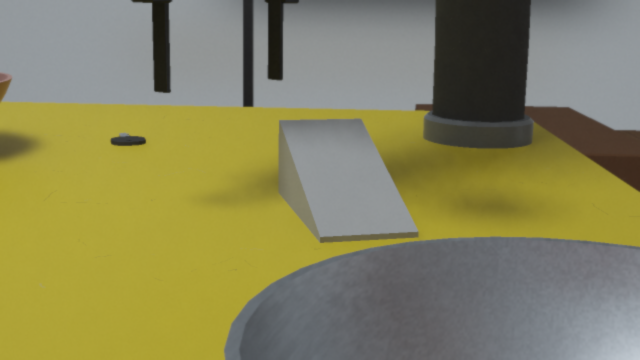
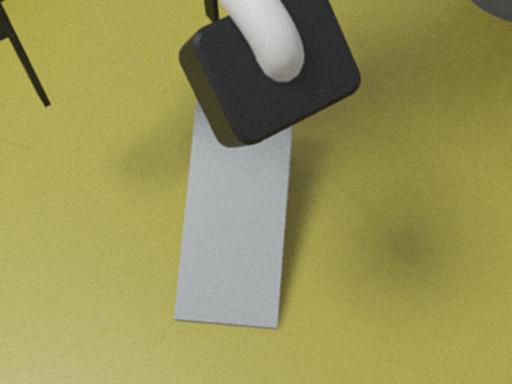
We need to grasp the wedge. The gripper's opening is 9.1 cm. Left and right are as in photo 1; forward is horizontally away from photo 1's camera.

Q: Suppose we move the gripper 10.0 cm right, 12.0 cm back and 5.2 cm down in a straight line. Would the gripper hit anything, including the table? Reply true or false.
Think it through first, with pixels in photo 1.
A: Path of the gripper's tip: [223, 85] to [415, 233]
Height above the table: 6.3 cm to 1.1 cm
Nothing is in the way.
Answer: false
